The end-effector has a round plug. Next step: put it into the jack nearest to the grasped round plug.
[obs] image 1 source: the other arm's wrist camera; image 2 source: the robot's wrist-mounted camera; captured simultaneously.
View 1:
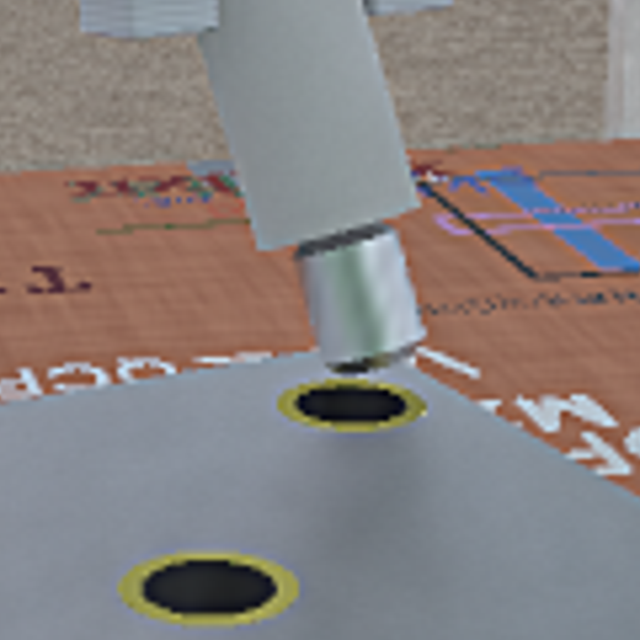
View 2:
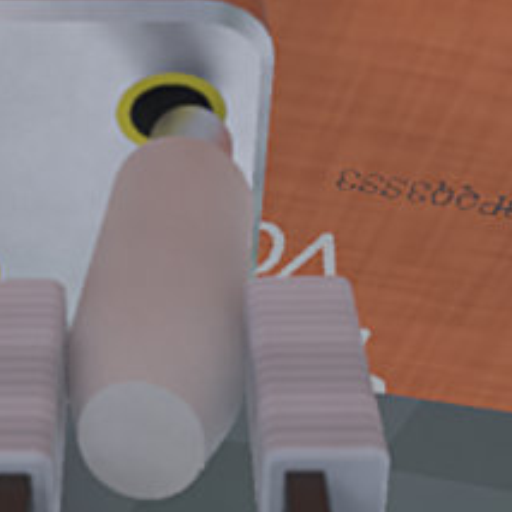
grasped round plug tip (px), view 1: [377, 365]
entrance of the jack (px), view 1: [351, 404]
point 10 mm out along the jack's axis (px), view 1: [353, 307]
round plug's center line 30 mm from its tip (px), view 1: [294, 70]
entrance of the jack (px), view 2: [171, 113]
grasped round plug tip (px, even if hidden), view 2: [193, 139]
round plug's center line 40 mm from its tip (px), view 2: [152, 373]
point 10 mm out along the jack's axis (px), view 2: [173, 178]
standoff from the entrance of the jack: 3.8 mm
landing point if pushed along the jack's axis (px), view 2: [191, 115]
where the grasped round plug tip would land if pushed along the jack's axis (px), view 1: [376, 401]

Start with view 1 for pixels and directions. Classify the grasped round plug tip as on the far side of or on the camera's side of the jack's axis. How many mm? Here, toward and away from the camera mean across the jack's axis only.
far side, 1.1 mm

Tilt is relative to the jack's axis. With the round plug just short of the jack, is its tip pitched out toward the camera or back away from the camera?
Out toward the camera

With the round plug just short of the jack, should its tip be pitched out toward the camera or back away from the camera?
Back away from the camera

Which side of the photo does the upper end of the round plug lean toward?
The left.

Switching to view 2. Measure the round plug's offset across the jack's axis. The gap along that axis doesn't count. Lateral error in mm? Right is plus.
2.7 mm

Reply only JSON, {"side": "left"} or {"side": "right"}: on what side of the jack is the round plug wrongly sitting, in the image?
{"side": "right"}
